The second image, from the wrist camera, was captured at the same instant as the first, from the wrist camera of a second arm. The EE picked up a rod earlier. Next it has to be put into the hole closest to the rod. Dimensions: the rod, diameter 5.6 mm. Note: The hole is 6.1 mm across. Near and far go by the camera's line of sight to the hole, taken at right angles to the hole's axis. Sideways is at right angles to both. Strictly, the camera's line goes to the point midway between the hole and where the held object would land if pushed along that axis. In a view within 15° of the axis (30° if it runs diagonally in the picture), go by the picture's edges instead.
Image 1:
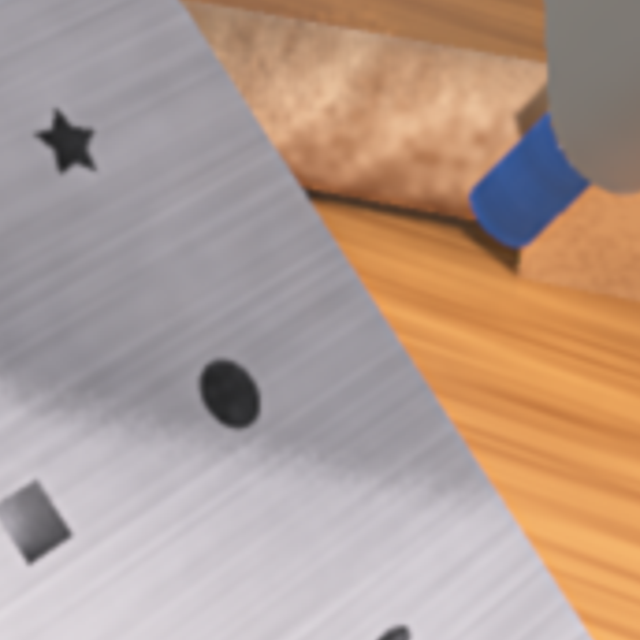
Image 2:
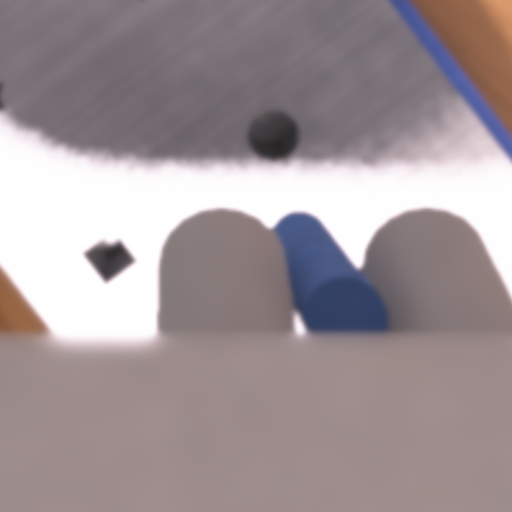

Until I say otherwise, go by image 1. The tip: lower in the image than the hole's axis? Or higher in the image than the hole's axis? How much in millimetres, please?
0 mm
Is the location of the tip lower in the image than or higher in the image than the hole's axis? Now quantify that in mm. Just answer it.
0 mm
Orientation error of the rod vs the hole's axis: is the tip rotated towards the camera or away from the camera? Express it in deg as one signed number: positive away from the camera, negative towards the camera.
-7.3
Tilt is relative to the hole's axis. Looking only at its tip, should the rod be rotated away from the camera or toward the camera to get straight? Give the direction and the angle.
Away from the camera, 7.3°
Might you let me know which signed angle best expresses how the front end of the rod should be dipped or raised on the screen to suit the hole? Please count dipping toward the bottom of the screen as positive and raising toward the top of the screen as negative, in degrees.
-9.8°
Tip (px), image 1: [501, 215]
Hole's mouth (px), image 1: [230, 394]
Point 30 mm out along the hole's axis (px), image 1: [479, 232]
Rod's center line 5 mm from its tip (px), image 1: [548, 169]
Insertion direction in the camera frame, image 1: [-0.52, 0.32, 0.80]
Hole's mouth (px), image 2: [273, 135]
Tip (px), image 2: [299, 241]
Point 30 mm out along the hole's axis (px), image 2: [298, 231]
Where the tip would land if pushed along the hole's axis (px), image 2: [272, 135]
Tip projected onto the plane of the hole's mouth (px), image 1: [228, 393]
